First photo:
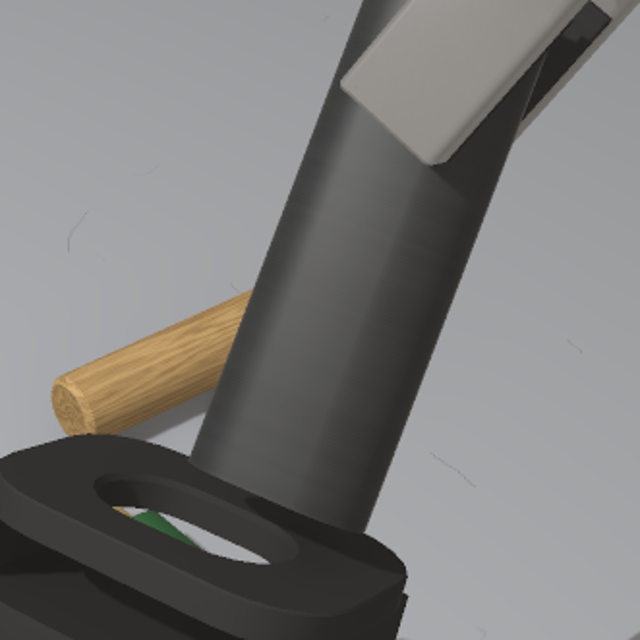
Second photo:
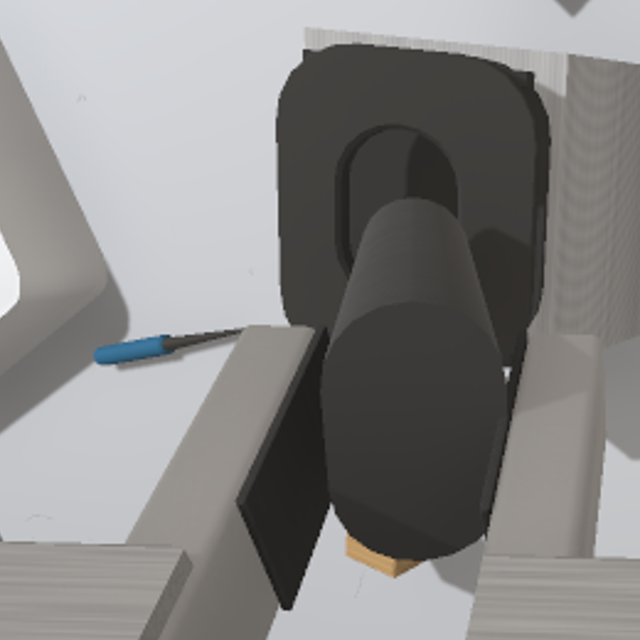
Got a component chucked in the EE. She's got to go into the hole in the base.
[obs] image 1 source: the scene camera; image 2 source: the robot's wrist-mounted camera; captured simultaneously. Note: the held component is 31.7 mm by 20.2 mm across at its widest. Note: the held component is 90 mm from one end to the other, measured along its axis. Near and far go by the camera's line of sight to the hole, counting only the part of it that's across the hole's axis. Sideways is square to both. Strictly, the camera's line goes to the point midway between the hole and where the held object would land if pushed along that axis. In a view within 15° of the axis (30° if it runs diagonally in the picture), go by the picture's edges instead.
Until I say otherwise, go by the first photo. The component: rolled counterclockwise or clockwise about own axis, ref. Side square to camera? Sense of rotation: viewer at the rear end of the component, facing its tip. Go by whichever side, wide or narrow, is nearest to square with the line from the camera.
Clockwise
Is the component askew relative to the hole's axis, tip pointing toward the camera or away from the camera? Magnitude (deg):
Toward, 12.5°
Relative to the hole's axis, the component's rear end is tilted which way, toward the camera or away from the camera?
Away
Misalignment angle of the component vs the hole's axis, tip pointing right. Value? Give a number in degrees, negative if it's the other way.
-5.4
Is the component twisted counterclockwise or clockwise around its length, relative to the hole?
Counterclockwise
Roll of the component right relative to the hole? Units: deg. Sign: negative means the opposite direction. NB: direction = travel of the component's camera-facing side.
3.6
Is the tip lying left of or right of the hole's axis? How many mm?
Right, 11.9 mm
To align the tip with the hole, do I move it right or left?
Left
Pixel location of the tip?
x=275, y=496
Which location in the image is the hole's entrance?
x=194, y=516
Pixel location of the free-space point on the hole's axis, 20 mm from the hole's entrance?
x=224, y=405
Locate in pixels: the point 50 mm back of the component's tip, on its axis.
x=381, y=216
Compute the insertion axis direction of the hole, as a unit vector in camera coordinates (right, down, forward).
[-0.22, 0.95, 0.20]
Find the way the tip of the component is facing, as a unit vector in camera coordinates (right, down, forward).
[-0.35, 0.94, 0.01]
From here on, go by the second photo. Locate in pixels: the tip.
x=417, y=278
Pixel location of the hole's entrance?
x=398, y=217
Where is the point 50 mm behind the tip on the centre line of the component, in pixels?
x=417, y=344
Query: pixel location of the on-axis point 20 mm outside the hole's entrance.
x=369, y=231
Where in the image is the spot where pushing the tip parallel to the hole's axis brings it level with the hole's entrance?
x=425, y=271
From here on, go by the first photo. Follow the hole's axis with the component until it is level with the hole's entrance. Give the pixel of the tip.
x=264, y=534
